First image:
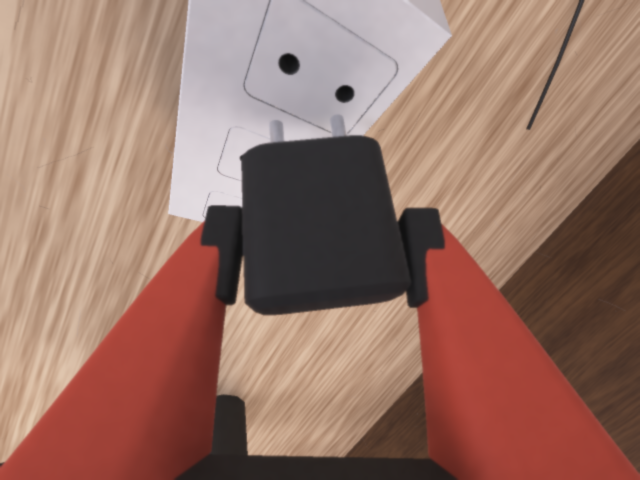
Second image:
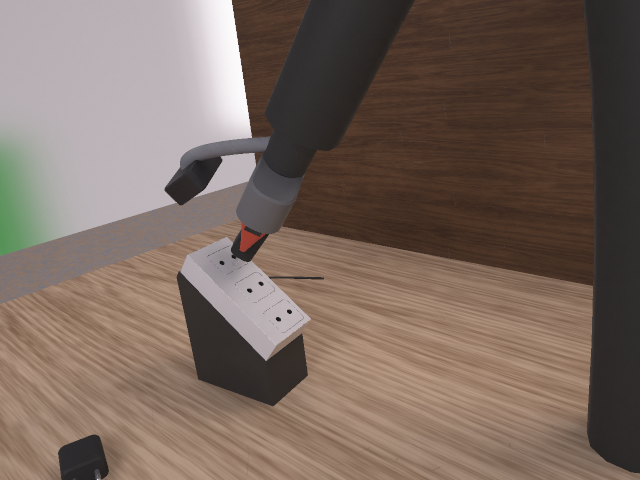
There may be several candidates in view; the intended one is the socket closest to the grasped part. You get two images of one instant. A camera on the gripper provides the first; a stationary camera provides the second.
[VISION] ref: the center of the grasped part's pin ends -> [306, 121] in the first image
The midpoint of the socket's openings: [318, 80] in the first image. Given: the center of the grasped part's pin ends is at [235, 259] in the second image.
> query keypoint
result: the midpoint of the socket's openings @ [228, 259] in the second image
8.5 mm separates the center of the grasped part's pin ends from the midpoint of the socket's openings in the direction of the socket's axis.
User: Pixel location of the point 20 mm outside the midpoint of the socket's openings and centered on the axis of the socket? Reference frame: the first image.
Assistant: [317, 127]
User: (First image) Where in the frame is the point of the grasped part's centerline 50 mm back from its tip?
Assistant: [325, 278]
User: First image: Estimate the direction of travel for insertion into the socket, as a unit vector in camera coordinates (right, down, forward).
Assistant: [0.02, -0.90, 0.44]
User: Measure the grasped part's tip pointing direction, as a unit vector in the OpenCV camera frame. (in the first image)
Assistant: [-0.11, -0.94, 0.33]
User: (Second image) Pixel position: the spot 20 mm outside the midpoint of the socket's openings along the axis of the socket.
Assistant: [233, 247]
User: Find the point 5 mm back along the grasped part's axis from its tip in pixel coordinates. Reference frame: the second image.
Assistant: [238, 256]
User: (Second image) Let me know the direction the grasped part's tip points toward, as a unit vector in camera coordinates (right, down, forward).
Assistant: [-0.54, 0.70, 0.47]
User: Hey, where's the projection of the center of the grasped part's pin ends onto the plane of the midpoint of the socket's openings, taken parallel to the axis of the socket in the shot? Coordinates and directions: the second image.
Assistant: [233, 264]
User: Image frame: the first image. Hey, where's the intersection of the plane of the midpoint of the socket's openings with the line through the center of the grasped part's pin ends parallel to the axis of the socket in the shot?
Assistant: [307, 102]
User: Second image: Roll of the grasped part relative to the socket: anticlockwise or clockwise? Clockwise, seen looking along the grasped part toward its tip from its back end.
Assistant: Anticlockwise
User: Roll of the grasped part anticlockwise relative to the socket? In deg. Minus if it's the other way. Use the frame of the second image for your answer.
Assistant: 28.8
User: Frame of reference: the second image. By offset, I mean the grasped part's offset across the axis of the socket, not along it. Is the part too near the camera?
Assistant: Yes
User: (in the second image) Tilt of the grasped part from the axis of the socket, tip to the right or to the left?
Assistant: Left
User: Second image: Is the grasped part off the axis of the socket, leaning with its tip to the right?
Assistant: No
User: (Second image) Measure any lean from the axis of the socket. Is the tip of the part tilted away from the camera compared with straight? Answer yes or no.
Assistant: no
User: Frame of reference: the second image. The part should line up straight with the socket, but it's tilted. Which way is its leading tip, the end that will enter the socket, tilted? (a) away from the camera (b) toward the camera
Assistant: b
